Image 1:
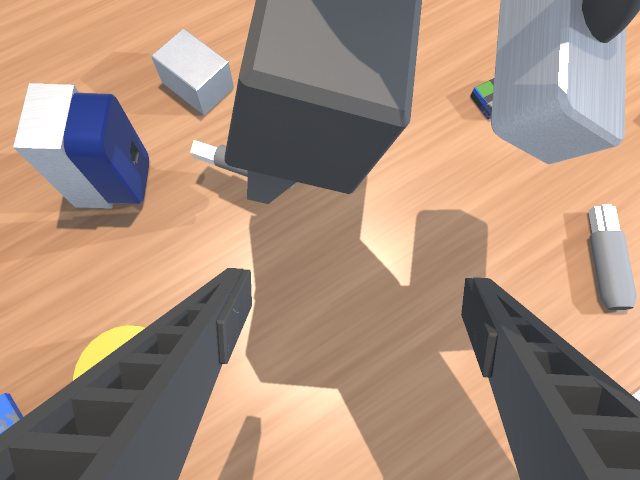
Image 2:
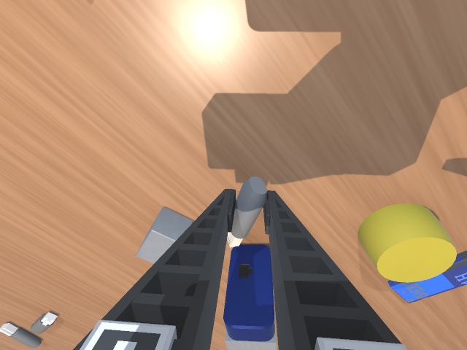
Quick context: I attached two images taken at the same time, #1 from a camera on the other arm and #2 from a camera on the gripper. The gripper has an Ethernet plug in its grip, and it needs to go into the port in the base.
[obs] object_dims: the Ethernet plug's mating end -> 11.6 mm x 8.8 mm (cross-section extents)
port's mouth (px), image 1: (134, 152)
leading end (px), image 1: (197, 147)
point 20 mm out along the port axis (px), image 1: (173, 153)
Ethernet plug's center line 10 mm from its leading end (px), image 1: (213, 153)
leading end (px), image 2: (231, 239)
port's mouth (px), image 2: (243, 270)
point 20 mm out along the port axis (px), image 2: (241, 253)
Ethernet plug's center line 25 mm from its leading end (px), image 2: (241, 218)
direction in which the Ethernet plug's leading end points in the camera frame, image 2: [-0.25, 0.69, 0.68]
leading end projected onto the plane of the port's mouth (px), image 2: (236, 267)
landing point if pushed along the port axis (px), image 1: (137, 145)

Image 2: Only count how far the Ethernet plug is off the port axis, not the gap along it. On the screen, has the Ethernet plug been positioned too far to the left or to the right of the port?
It has been positioned too far to the left.

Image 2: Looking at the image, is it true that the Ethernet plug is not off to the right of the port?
Yes

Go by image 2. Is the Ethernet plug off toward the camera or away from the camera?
away from the camera

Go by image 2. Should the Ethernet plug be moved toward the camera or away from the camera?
toward the camera

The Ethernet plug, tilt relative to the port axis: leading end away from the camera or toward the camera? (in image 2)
away

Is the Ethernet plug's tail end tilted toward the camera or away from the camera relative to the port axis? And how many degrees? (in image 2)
toward, 14.7 deg

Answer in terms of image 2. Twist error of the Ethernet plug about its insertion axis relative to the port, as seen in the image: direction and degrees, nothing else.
counterclockwise 24.3°

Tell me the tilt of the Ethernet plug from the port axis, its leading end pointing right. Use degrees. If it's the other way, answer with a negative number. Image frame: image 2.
-19.8
